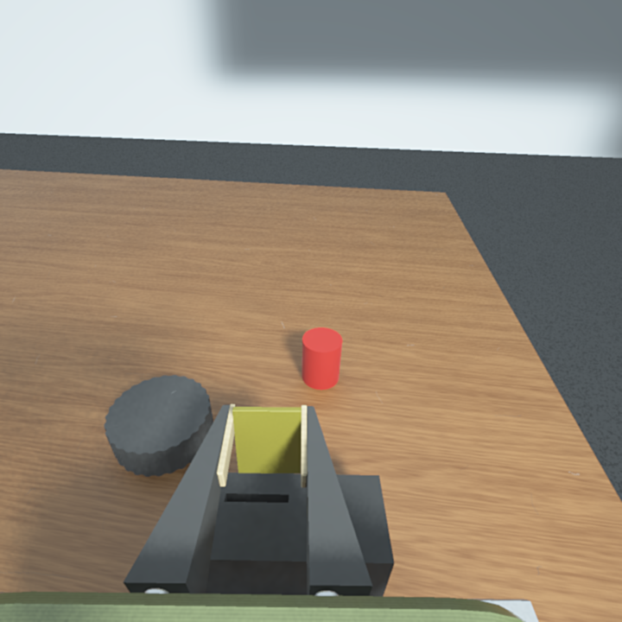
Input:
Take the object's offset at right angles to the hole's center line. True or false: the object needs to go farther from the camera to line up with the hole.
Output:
False

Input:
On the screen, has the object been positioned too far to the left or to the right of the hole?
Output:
It has been positioned too far to the right.

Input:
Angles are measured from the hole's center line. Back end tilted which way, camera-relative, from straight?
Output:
Away from the camera.

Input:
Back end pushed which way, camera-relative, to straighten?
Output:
Toward the camera.

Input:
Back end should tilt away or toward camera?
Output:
toward
